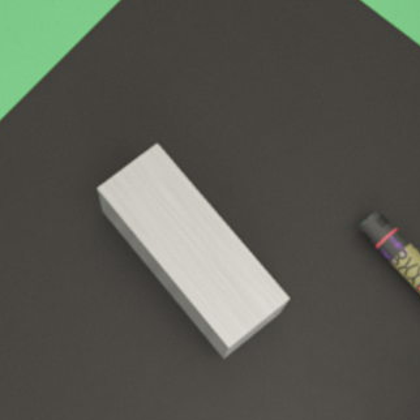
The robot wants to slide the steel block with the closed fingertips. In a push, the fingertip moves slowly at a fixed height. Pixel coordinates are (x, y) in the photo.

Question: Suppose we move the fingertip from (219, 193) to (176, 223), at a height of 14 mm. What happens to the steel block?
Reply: It slides, and turns counterclockwise by about 20° (seen from above).
